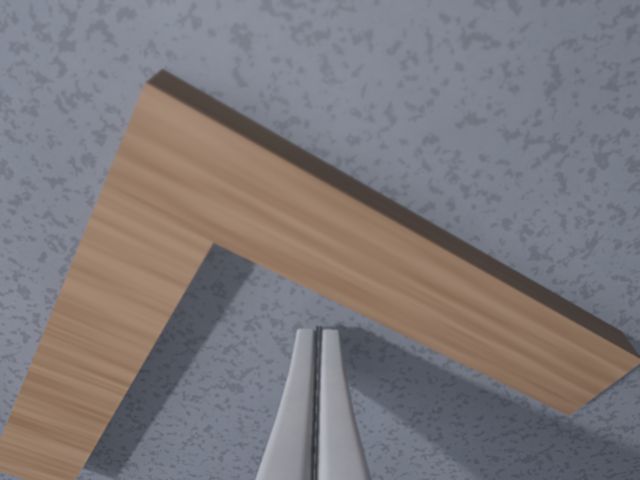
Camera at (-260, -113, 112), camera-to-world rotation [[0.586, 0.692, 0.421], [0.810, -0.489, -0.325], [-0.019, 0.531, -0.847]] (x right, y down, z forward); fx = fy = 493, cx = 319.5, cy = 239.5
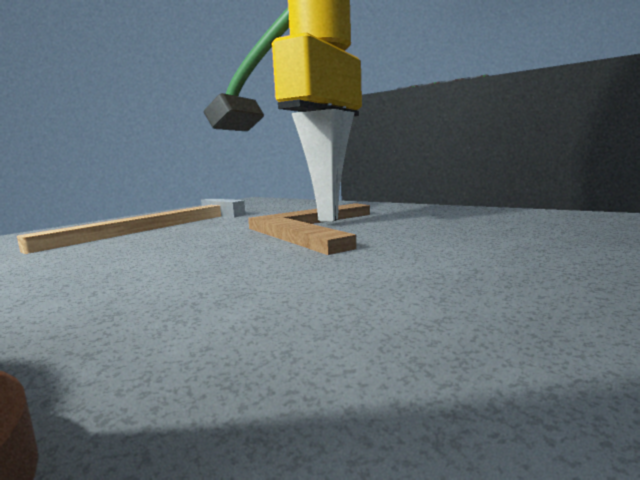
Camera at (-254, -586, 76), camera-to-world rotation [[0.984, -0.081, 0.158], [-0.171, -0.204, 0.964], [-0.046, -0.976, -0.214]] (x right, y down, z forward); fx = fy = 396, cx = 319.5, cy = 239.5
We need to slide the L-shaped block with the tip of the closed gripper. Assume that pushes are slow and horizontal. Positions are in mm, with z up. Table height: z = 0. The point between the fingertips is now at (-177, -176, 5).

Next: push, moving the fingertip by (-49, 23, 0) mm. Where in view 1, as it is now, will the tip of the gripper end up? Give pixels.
(274, 183)

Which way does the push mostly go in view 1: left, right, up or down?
up

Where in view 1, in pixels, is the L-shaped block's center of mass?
(244, 314)

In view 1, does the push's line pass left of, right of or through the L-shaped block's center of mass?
Right of it

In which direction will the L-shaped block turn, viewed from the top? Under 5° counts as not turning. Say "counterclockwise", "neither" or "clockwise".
counterclockwise

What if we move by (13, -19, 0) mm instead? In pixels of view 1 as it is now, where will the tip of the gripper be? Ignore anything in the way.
(293, 399)

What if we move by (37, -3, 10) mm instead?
(377, 445)

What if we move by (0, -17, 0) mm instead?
(273, 371)
